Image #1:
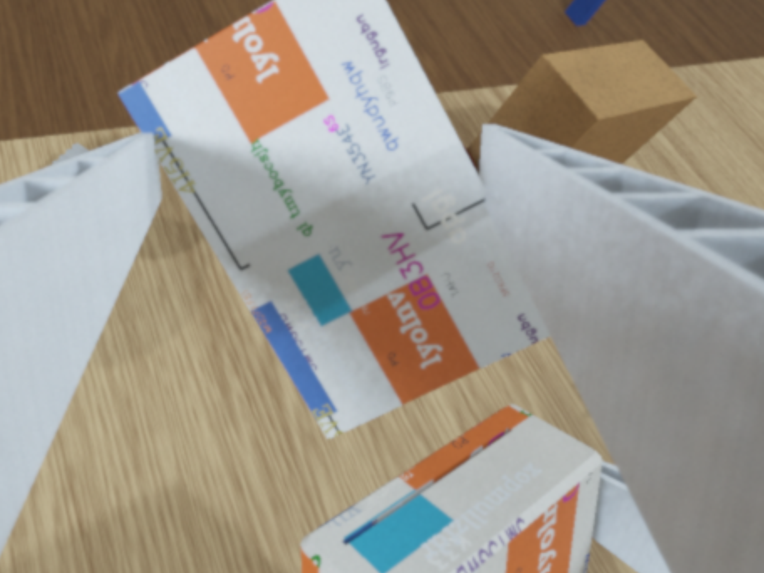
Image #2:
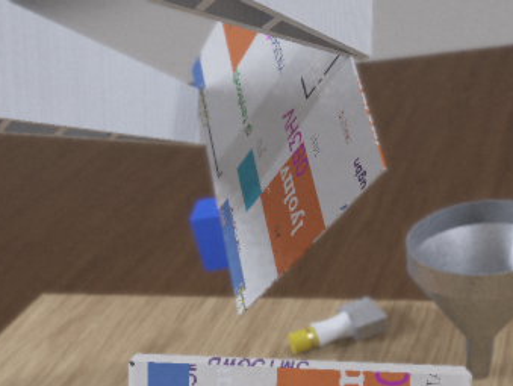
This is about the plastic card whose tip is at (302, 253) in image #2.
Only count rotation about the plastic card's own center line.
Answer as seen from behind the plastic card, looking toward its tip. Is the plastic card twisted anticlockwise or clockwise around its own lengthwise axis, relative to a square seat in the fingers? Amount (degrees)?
clockwise, 2°

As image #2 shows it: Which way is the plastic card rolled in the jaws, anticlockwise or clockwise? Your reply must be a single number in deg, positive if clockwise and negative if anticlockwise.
-2

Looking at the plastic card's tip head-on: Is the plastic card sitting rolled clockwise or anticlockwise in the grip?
anticlockwise

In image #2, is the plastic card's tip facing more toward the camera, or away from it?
toward
